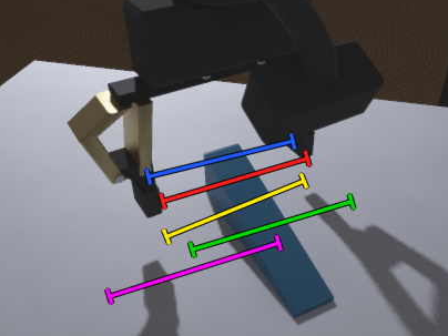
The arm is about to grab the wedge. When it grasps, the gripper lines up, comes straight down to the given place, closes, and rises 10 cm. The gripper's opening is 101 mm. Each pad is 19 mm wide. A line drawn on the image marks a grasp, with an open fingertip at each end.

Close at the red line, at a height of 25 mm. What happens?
It's held firmly, and lifts cleanly.
